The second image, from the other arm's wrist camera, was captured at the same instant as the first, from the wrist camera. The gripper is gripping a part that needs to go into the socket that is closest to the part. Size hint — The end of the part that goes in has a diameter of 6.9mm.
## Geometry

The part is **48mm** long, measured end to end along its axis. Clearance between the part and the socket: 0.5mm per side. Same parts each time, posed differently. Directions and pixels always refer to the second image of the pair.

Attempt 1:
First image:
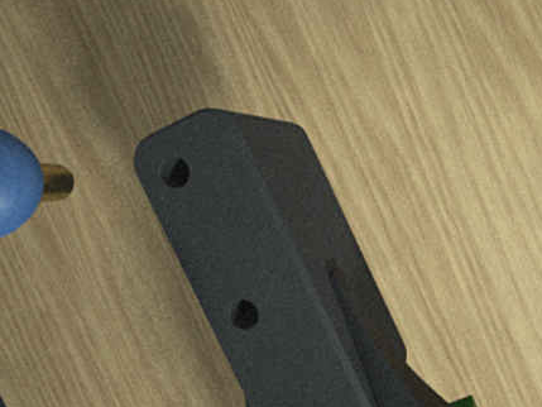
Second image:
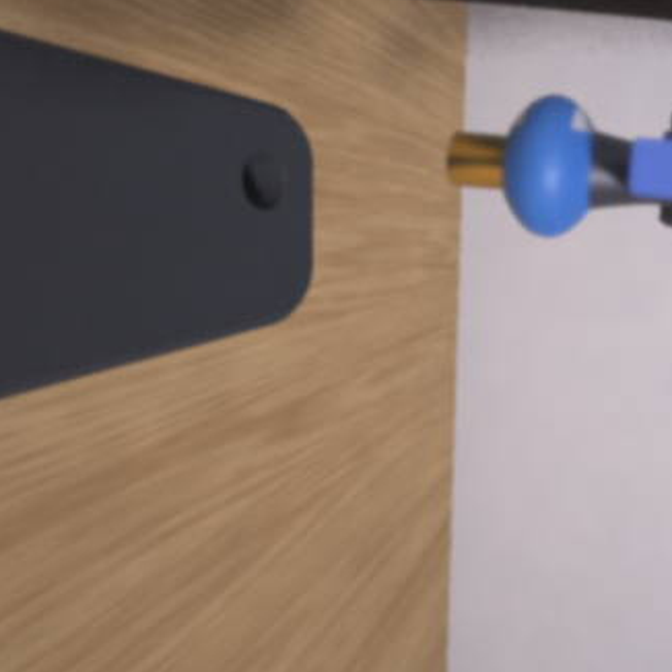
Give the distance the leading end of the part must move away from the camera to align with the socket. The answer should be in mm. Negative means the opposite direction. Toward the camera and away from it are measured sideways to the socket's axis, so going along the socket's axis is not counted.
-1.2

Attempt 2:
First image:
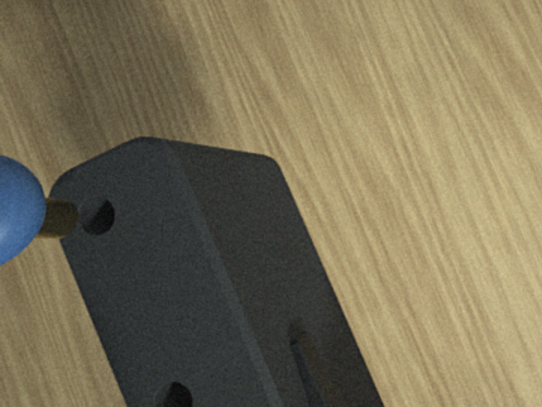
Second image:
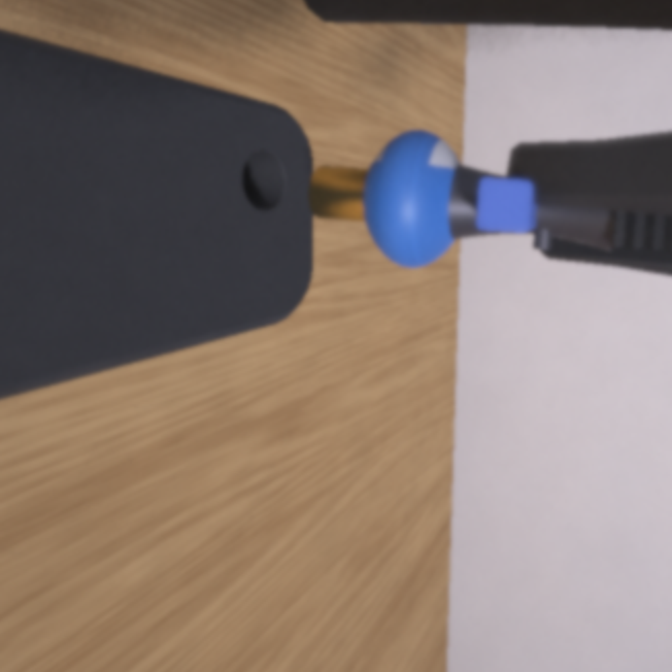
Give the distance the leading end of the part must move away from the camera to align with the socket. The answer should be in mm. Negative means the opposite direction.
0.6

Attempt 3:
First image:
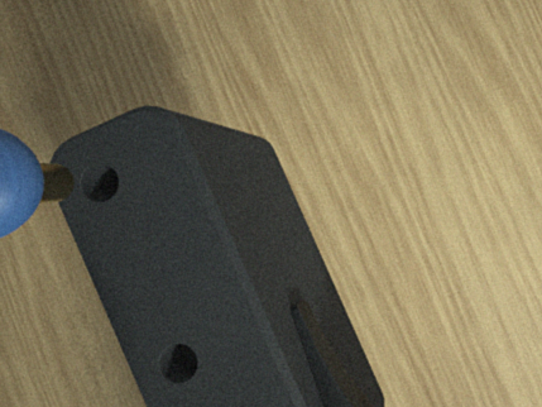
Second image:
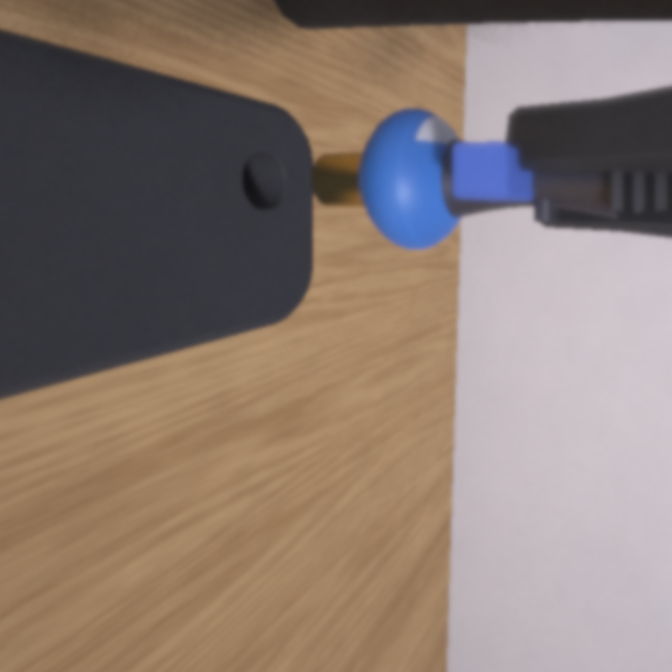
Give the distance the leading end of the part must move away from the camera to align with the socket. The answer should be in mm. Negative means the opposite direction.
0.0

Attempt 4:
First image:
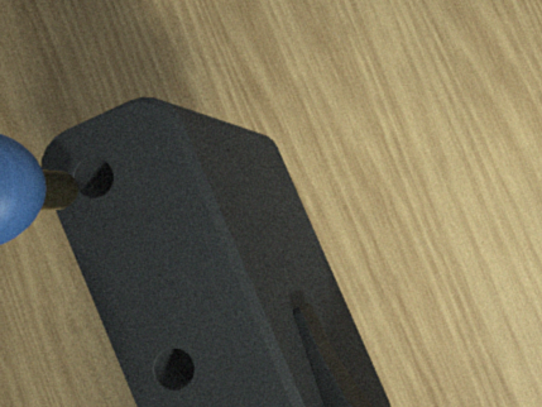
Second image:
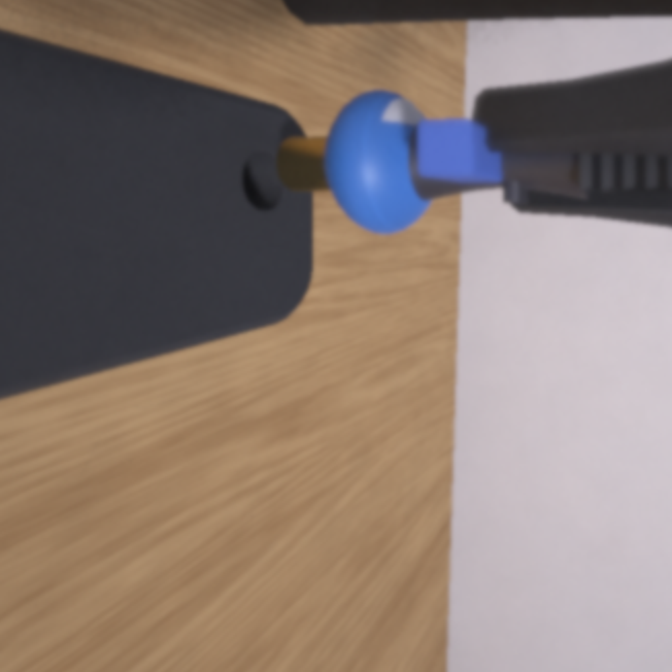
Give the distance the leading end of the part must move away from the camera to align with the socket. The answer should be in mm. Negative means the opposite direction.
1.7

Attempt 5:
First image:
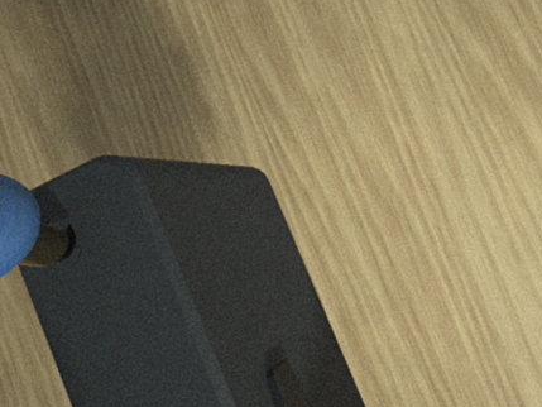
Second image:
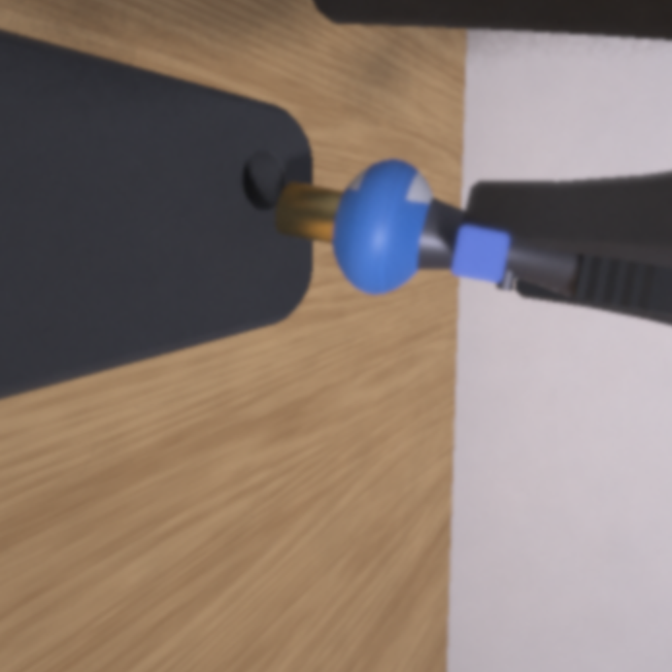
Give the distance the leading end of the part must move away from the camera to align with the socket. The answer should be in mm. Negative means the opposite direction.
2.2

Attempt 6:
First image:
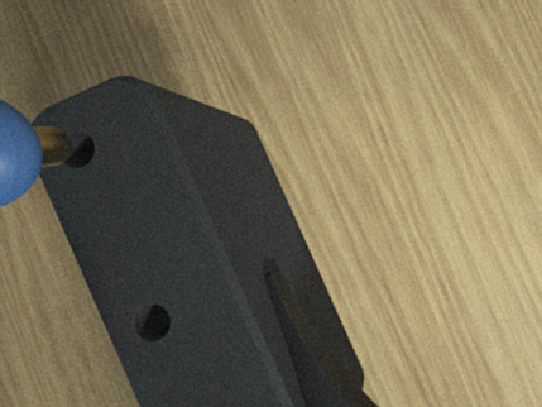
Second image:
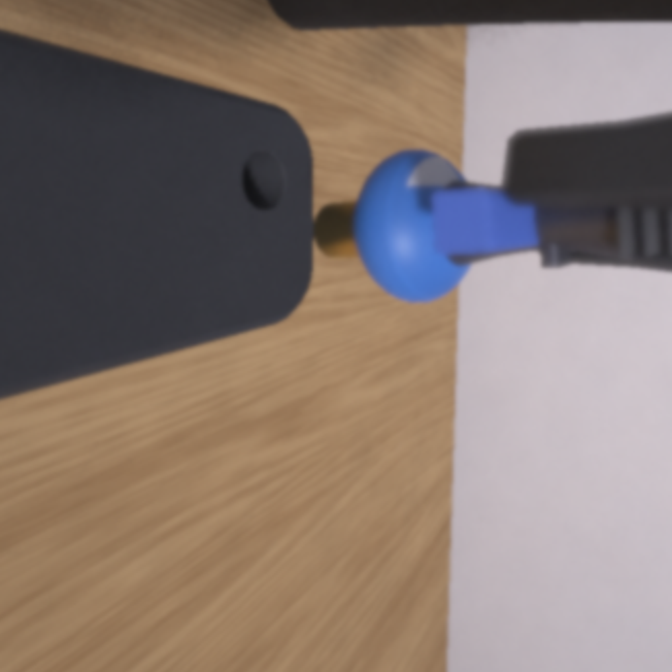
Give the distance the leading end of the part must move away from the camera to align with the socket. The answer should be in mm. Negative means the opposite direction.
3.5
